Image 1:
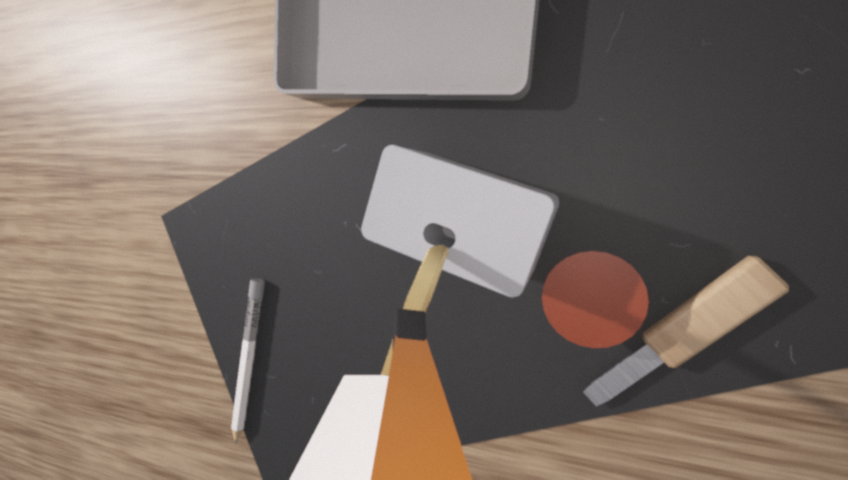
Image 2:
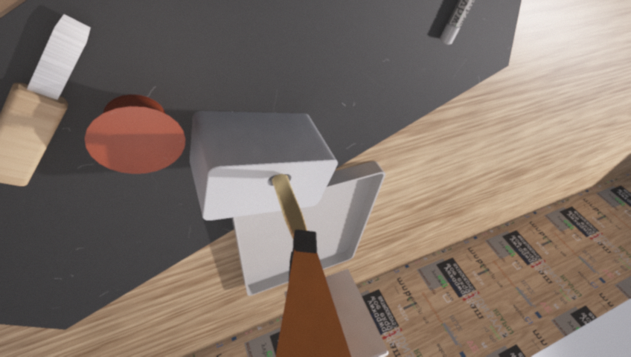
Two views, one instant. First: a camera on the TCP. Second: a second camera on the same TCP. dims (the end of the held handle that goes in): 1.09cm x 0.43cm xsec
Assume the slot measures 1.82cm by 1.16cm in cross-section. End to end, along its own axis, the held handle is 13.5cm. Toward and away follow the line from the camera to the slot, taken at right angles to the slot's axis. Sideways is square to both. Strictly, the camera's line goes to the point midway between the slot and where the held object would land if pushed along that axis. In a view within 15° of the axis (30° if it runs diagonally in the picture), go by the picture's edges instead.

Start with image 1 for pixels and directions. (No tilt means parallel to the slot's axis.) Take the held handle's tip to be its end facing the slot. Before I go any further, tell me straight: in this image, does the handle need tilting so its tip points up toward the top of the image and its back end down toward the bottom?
No
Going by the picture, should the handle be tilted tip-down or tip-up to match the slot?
tip-down
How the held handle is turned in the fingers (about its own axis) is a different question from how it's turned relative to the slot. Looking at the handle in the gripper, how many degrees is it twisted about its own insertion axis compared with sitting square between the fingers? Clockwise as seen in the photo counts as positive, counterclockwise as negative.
-20.7°
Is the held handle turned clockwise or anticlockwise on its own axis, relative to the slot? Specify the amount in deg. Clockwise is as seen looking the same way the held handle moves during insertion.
23.9 degrees anticlockwise
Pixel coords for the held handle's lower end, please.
[439, 247]
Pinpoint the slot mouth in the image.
[439, 236]
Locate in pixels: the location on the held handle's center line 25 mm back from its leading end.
[429, 271]
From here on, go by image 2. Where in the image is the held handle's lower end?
[278, 175]
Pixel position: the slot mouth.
[279, 180]
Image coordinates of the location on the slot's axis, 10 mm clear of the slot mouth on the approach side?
[284, 190]
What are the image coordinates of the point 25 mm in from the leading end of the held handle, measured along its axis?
[285, 195]
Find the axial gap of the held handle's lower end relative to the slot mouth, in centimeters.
0.09
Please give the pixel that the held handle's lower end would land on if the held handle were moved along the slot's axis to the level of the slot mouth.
[278, 175]
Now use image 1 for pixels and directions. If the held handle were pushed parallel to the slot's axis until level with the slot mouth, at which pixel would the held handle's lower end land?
[439, 247]
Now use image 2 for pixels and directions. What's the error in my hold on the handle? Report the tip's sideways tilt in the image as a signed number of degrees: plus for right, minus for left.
2.3°
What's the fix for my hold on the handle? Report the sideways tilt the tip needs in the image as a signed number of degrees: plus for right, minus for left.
-2.3°
